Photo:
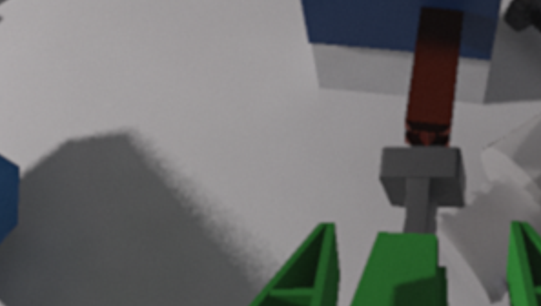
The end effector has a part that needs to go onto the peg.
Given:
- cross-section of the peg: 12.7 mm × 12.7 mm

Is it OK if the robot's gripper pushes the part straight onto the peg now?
Not yet. Swing the part's back end 2° left, pivoting on its leading end. Turn it 9° clockwise, as seen from its back end. Move the part 4.8 mm farther from the camera. Then guide it straight on.
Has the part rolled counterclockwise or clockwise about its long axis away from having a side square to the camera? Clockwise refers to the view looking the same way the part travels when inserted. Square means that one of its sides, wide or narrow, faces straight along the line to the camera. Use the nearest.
counterclockwise
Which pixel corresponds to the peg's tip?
(426,140)
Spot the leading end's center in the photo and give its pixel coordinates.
(425,163)
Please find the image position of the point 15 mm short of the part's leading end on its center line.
(421,217)
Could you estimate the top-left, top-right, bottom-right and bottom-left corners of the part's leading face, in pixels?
(380,145), (460,146), (466,179), (394,178)
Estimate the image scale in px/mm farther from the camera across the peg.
1.8
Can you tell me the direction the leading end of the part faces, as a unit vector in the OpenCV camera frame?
[0.07, -0.95, 0.29]
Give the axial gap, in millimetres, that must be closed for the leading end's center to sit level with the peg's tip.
9.4 mm
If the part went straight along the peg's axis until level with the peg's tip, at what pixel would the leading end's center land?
(429,132)
